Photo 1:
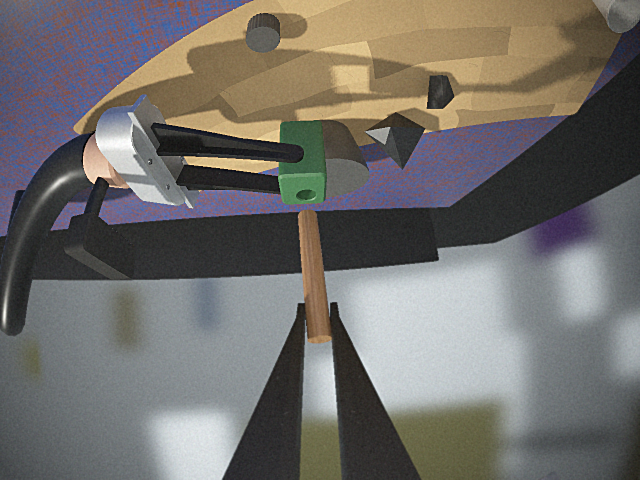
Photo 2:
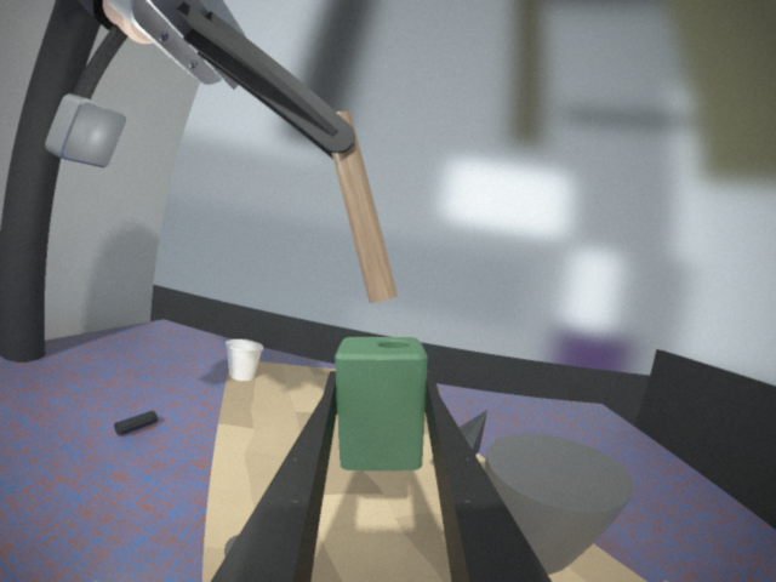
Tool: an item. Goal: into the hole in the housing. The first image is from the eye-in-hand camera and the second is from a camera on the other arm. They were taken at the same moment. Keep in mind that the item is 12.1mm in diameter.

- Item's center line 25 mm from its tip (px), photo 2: (368, 240)
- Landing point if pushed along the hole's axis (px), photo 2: (383, 343)

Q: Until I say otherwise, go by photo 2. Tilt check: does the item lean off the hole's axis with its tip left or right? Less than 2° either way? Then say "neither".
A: Right

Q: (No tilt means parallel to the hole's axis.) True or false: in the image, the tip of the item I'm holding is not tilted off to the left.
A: True
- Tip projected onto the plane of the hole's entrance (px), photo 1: (306, 192)

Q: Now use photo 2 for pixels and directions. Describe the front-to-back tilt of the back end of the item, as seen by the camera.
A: Leaning away from the camera

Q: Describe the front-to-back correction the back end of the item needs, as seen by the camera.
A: Leaning toward the camera
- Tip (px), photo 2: (383, 299)
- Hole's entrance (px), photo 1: (306, 195)
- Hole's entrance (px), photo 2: (394, 343)
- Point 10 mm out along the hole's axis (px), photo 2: (394, 320)
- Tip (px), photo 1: (307, 215)
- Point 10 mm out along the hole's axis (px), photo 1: (307, 207)

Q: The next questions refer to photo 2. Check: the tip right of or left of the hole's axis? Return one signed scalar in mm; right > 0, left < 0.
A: -4

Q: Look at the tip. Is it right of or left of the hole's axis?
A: Left
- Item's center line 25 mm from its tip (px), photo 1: (310, 246)
